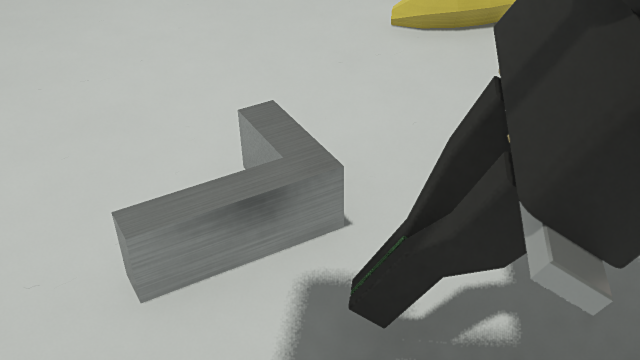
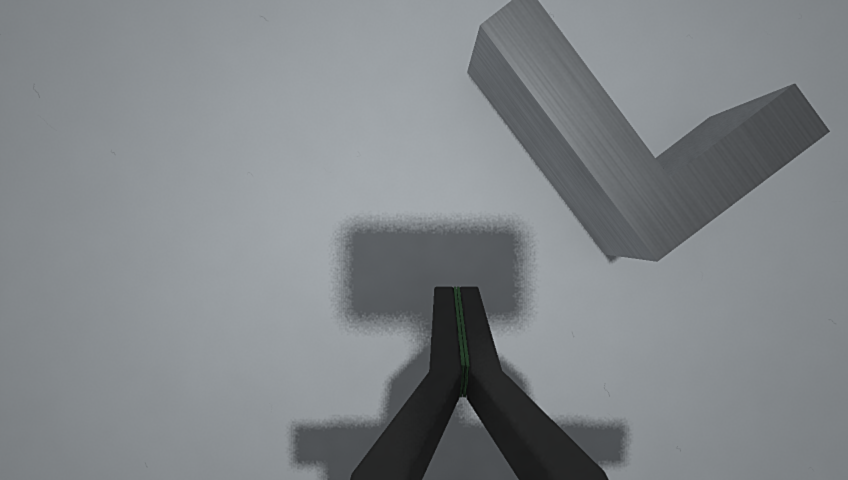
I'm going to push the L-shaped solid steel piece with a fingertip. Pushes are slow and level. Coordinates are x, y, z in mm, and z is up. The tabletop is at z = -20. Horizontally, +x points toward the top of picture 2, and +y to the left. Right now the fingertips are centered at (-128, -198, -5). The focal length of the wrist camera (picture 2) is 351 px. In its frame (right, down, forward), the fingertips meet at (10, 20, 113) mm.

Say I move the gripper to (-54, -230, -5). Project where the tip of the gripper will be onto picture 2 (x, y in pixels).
(559, 68)

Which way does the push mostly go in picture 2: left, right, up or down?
up

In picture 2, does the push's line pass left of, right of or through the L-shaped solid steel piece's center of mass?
Left of it

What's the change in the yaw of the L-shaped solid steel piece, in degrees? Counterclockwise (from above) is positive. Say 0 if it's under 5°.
-28

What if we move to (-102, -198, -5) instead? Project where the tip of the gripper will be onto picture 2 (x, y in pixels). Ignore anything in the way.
(455, 223)
